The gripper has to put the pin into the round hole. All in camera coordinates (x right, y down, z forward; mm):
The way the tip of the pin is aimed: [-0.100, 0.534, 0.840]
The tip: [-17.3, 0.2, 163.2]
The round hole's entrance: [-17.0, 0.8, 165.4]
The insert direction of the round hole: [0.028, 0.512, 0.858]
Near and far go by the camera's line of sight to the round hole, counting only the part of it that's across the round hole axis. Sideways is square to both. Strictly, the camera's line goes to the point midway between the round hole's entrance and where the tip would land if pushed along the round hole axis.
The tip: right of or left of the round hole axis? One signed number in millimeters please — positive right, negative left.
-0.4

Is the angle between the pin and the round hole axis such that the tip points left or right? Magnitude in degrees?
Left, 8°

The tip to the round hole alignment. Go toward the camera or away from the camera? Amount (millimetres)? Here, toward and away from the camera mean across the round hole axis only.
Away, 0.5 mm
